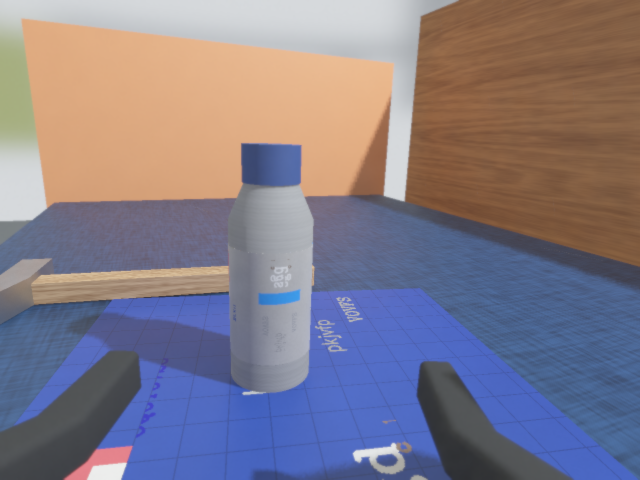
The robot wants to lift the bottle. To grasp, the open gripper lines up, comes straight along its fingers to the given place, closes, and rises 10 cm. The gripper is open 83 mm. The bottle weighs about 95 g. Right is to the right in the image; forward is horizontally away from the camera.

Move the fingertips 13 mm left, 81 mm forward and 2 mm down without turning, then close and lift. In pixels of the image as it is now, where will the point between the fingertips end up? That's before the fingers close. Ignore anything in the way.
(268, 283)

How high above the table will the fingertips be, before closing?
50 mm

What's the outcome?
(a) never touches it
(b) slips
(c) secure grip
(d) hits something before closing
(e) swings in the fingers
c
